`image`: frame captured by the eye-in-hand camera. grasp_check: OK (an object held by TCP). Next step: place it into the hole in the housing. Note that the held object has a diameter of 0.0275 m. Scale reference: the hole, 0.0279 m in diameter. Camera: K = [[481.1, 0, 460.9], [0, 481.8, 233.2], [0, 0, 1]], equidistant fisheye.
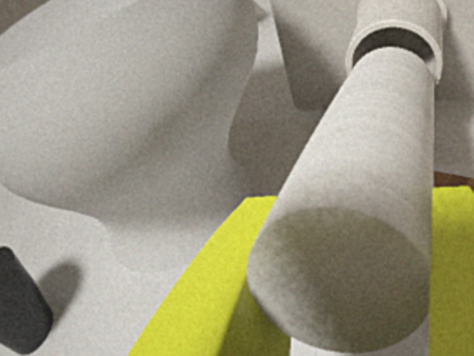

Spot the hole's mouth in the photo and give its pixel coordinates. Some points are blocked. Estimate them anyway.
(393, 65)
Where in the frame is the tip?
(390, 89)
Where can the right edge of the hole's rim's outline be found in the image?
(435, 71)
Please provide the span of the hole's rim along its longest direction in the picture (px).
85 px
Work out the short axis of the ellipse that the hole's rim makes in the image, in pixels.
74 px
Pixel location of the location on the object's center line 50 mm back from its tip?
(372, 154)
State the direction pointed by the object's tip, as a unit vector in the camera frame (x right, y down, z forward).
[-0.05, -0.56, 0.83]
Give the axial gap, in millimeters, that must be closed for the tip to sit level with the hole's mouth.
9 mm
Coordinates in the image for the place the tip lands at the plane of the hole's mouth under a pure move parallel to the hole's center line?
(393, 76)
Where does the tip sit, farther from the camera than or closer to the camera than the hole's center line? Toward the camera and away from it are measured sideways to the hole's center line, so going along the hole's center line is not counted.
Farther
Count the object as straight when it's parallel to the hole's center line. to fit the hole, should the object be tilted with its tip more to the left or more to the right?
left
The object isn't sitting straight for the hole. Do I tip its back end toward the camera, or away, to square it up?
Away
